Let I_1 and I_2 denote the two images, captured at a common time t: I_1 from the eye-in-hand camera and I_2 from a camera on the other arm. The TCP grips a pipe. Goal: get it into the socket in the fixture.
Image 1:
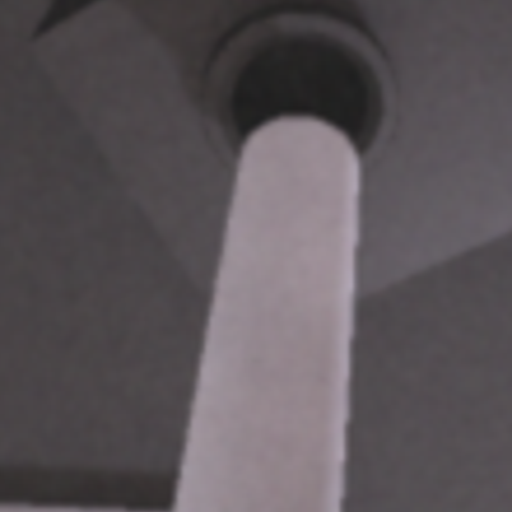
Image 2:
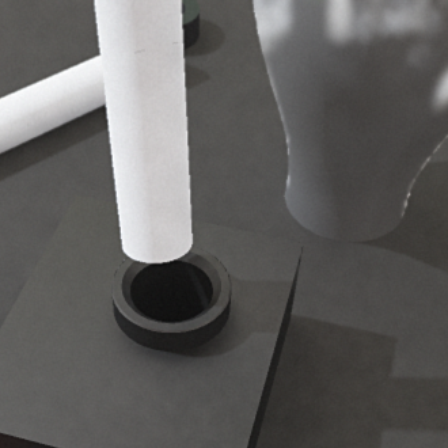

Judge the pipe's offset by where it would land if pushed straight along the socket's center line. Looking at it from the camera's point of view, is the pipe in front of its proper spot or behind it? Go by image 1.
behind
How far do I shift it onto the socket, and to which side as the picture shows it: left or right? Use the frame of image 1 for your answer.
1.4 mm to the right
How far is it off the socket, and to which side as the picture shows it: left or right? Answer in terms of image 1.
1.4 mm to the left
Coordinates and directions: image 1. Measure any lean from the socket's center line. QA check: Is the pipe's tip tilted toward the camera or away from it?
The tip is tilted 10° toward the camera.
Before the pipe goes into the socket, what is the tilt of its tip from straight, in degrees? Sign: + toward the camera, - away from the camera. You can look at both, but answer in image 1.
+10°
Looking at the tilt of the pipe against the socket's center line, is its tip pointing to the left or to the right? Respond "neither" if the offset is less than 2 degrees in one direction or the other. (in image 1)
right
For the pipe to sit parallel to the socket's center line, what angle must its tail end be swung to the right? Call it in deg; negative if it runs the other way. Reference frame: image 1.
+8
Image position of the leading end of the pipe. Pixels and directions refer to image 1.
(299, 167)
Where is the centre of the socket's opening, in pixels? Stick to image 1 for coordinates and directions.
(300, 108)
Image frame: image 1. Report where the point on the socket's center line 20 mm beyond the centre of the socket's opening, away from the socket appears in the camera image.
(308, 159)
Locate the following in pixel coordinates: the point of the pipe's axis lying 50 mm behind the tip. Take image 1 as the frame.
(268, 424)
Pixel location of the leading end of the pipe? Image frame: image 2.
(157, 243)
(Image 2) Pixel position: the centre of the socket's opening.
(171, 284)
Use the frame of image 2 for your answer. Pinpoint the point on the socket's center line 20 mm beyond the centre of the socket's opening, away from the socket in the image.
(170, 225)
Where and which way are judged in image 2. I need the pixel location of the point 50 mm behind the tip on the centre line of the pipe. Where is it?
(140, 29)
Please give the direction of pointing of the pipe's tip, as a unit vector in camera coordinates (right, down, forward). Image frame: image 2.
[0.03, 0.77, 0.63]
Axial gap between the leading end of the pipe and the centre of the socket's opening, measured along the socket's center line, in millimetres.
10.0 mm
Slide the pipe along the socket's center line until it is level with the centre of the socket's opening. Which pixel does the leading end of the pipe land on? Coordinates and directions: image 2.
(158, 271)
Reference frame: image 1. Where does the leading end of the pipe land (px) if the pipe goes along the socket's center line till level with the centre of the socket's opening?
(295, 141)
